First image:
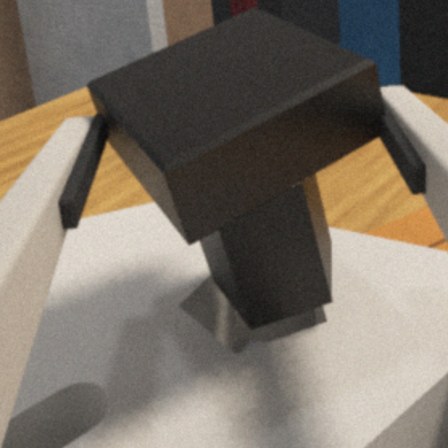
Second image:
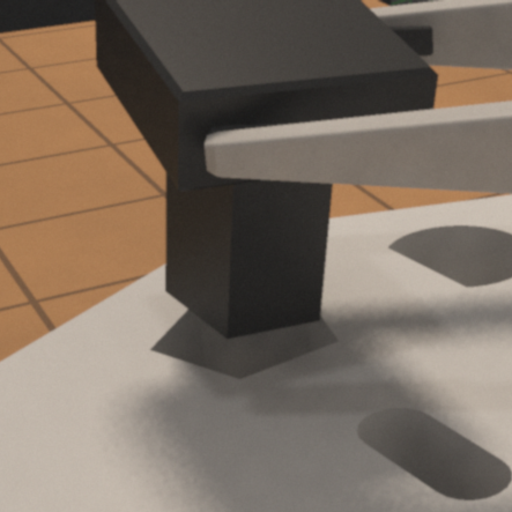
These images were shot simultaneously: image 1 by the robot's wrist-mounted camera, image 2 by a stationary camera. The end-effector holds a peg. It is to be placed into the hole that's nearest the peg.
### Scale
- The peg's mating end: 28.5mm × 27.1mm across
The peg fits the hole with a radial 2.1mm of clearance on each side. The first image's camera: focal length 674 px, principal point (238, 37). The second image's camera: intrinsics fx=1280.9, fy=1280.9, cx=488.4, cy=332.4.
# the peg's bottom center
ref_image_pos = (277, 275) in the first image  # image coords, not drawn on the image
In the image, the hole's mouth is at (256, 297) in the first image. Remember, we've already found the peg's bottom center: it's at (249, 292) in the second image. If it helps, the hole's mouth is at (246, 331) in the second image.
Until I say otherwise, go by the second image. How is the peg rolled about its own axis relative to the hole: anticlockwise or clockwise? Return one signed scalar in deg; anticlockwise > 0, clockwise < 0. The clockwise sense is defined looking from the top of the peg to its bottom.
-11
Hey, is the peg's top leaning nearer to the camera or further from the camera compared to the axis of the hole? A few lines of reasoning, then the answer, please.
If it were straight, the peg would be seen about 64° from end-on
It's seen about 55° from end-on
Its top leans 64 - 55 = 9° nearer to the camera, so its bottom points further from the camera
Answer: nearer
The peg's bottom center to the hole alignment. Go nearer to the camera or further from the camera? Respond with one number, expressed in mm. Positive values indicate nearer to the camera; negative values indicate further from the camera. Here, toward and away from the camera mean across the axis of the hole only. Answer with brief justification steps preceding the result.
The second image: bottom at (249, 292), hole at (246, 331)
The first image: bottom at (277, 275), hole at (256, 297)
Let g be the gap along the axis, d the offset away from the second image's camera, and s the offset to the right in the second image
s ≈ 1.1 mm
In the second image it looks 7.2 mm out along the axis: 0.89 g + 0.46 d = 7.2
In the first image it looks 5.2 mm across the axis (right is positive): 0.99 d + 0.12 s = 5.2
Solving: g = 5.4 mm, d = 5.1 mm
Answer: 5.1
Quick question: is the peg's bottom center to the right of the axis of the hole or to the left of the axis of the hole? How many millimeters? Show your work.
Bottom at (249, 292), hole at (246, 331)
Gap along the axis ≈ 5.4 mm
Pushed straight in, it lands at (252, 318)
Its miss has a component of 6.3 px to the right
Scale that way ≈ 5.53 px/mm
Offset = 6.3 / 5.53 = 1.1 mm
Answer: 1.1 mm right
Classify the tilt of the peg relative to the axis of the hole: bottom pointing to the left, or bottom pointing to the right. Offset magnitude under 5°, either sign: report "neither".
left
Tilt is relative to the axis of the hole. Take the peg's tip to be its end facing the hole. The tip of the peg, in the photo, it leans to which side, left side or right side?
left
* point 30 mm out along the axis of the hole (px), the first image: (244, 177)
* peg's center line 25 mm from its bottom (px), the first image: (251, 186)
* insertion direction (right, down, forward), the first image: [0.09, 0.96, 0.28]
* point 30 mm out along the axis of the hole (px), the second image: (231, 176)
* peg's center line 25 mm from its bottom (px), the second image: (255, 173)
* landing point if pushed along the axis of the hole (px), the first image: (279, 296)
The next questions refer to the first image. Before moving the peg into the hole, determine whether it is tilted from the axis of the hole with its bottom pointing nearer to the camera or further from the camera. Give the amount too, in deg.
8° further
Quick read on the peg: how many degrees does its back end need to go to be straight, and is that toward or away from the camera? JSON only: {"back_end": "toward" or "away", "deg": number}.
{"back_end": "away", "deg": 8}
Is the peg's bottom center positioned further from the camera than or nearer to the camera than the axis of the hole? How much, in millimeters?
0.4 mm nearer
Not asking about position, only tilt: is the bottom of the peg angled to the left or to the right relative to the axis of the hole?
right
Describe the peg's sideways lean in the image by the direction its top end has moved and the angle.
Left, 9°
